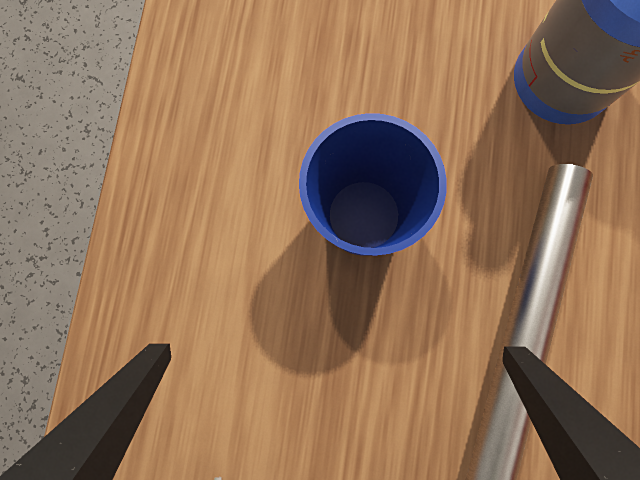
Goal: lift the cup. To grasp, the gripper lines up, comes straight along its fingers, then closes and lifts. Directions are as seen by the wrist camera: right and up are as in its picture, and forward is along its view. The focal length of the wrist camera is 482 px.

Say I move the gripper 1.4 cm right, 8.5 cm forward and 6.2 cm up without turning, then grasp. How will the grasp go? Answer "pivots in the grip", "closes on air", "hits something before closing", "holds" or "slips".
holds
